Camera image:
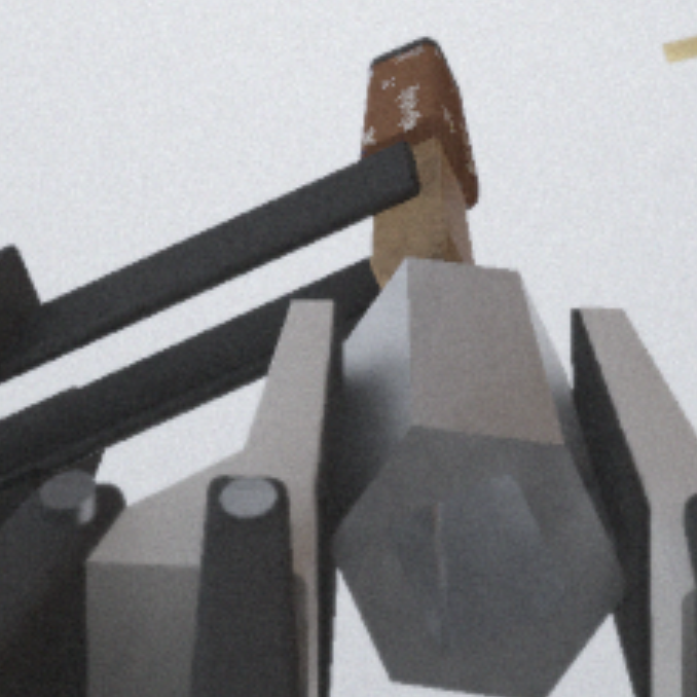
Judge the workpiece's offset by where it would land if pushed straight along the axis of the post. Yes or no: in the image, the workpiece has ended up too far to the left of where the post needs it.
No
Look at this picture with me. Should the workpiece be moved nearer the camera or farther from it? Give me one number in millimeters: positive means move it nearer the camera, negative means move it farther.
-1.3 mm
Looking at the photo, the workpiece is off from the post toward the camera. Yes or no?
Yes
